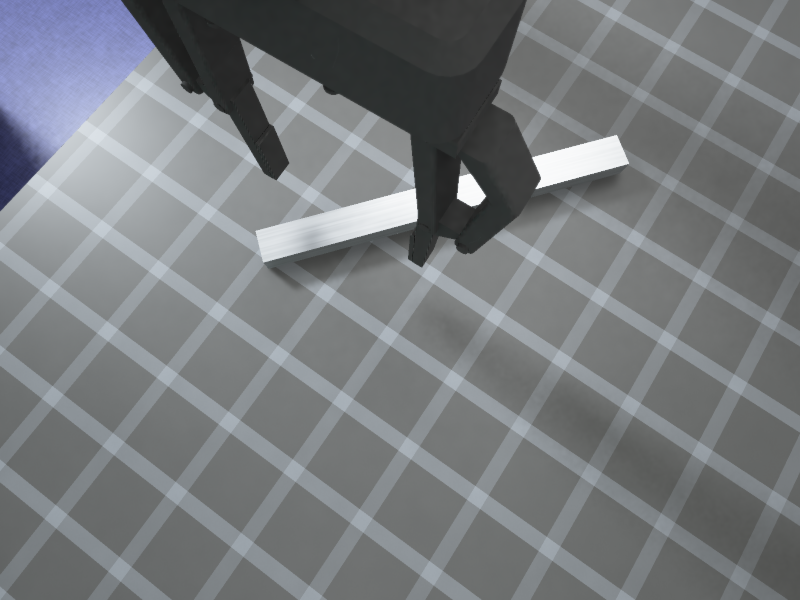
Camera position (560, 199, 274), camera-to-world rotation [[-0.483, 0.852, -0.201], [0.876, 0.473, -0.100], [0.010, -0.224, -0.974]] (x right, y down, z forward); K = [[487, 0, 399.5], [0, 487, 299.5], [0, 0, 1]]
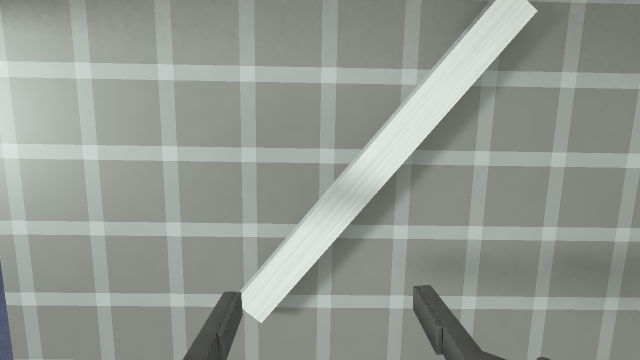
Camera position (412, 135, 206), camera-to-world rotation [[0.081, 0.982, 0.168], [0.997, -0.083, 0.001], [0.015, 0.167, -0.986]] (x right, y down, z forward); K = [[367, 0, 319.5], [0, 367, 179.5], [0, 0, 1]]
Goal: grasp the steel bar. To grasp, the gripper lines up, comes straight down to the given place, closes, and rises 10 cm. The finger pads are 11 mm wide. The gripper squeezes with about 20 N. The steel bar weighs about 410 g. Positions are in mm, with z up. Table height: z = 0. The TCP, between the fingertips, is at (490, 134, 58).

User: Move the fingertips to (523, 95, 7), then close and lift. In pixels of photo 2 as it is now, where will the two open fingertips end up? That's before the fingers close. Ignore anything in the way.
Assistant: (199, 318) and (326, 314)

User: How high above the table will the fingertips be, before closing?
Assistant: 7 mm

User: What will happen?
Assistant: It slips out as the fingers close.

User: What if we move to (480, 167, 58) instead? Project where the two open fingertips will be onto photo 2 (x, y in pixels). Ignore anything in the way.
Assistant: (315, 275) and (486, 269)

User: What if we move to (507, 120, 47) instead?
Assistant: (220, 328) and (377, 323)

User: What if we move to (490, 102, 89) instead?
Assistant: (133, 354) and (344, 347)

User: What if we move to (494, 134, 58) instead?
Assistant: (243, 312) and (413, 306)

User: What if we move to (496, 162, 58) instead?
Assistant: (308, 310) and (477, 305)

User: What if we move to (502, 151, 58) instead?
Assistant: (283, 325) and (451, 320)

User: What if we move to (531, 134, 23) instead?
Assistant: (263, 340) and (398, 335)
